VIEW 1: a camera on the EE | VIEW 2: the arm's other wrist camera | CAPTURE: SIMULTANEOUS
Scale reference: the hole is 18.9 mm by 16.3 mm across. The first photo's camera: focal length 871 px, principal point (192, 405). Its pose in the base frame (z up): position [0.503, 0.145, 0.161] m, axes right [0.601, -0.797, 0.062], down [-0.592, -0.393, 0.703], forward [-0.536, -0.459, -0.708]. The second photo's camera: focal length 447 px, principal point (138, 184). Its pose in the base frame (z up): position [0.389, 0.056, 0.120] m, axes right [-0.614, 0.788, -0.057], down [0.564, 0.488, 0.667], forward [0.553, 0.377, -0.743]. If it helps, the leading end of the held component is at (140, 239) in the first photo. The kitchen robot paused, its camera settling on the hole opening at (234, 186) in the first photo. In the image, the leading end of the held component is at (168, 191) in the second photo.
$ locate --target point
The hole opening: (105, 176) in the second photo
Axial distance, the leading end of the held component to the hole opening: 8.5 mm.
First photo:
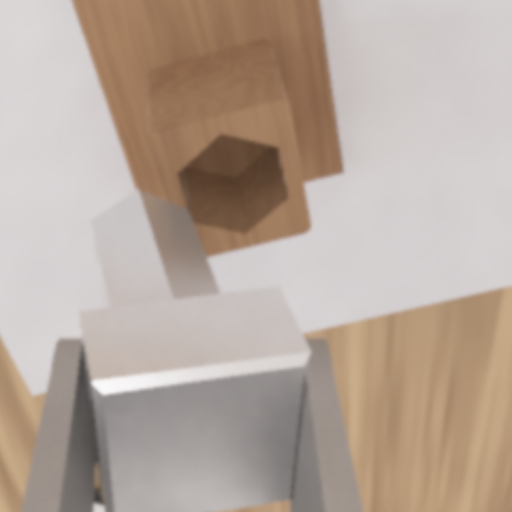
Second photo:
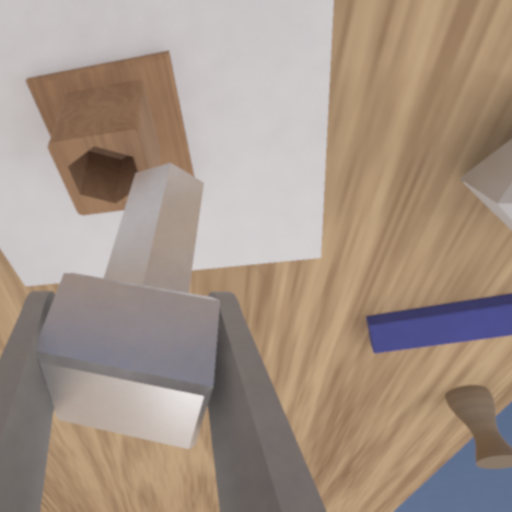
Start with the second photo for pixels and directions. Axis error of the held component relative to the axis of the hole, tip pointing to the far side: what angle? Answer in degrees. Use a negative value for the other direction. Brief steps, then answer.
If it were straight, the held component would be seen about 43° from end-on
It's seen about 45° from end-on
Its tail end leans 45 - 43 = 2° to the far side, so its tip points to the near side
=> -2
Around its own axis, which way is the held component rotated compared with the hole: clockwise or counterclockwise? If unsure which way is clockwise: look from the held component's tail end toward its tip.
Clockwise
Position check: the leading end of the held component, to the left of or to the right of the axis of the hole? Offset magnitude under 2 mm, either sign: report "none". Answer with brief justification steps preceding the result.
Tip at (168, 191), hole at (105, 176)
Gap along the axis ≈ 8.5 mm
Pushed straight in, it lands at (168, 167)
Its miss has a component of 62.1 px right
Scale that way ≈ 4.15 px/mm
Offset = 62.1 / 4.15 = 15.0 mm
=> Right
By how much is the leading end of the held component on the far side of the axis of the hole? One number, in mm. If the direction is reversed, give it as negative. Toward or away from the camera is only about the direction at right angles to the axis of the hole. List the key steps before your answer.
The second photo: tip at (168, 191), hole at (105, 176)
The first photo: tip at (140, 239), hole at (234, 186)
Let g be the gap along the axis, d the offset away from the second photo's camera, and s the offset to the right in the second photo
s ≈ 15.0 mm
In the second photo it looks 1.0 mm out along the axis: 0.66 g + 0.74 d - 0.08 s = 1.0
In the first photo it looks 5.1 mm out along the axis: 0.52 g - 0.83 d - 0.21 s = 5.1
Solving: g = 8.5 mm, d = -4.6 mm
=> -4.6
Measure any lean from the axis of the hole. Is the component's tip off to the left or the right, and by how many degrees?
The right, 8°
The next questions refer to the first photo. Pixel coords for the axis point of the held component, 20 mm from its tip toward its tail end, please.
(163, 315)
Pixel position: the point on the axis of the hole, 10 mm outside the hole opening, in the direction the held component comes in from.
(240, 220)
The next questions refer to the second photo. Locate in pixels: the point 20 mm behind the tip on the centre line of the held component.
(152, 263)
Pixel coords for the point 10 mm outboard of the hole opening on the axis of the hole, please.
(100, 205)
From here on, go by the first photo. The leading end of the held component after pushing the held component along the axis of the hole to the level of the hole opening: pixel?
(139, 209)
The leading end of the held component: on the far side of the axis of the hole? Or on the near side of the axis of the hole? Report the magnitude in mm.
2.4 mm to the far side
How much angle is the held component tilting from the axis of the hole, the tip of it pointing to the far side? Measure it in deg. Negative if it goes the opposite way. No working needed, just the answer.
+1
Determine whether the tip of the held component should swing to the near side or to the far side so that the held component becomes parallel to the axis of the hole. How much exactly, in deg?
1° to the near side
